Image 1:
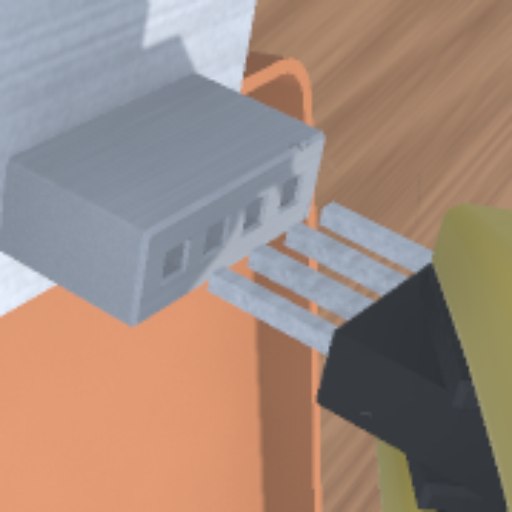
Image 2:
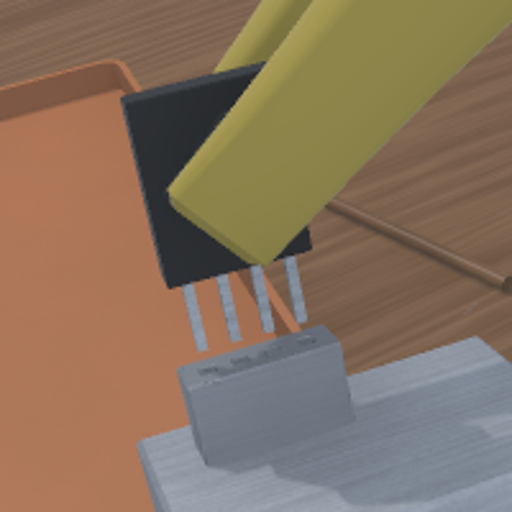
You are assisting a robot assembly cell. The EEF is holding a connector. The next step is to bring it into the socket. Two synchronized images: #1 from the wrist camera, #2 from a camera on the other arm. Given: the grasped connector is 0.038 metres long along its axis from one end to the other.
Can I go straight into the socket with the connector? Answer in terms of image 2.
No. Roll the connector 2° counterclockwise, as seen from its tail end. Then push it straight in.
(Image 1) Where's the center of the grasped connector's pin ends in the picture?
(273, 243)
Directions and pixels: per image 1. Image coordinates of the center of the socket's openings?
(236, 226)
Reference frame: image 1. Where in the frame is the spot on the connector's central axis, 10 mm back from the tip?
(384, 301)
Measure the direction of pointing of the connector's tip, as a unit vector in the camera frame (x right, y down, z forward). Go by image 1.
[-0.76, -0.44, 0.48]
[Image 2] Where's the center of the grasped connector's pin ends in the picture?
(252, 334)
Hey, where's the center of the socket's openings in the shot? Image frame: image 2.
(257, 354)
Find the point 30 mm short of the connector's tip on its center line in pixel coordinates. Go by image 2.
(210, 139)
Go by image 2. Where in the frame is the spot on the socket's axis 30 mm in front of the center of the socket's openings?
(216, 162)
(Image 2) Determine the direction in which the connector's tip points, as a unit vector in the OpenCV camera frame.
[0.17, 0.91, 0.38]
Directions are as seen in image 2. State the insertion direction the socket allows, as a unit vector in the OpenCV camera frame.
[0.17, 0.91, 0.37]
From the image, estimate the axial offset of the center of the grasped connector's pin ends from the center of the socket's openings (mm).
3.4 mm
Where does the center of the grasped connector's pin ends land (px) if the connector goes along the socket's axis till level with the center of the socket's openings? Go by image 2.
(256, 355)
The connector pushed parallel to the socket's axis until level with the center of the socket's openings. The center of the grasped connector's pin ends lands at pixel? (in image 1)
(237, 225)
